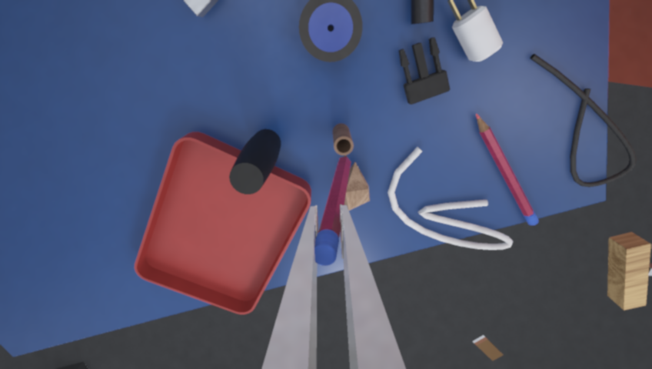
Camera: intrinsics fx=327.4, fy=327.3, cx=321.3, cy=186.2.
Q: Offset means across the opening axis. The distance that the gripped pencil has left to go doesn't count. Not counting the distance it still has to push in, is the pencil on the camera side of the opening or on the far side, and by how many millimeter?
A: On the far side, 4 mm.
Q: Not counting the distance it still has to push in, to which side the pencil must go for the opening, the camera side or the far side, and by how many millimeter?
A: To the camera side, 4 mm.
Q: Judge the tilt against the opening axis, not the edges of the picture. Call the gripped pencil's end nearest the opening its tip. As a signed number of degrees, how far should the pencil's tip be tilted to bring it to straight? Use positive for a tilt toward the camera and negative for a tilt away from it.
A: +3°
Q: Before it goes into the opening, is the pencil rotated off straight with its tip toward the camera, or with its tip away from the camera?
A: It's rotated with its tip away from the camera.
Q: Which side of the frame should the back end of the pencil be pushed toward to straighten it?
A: Right
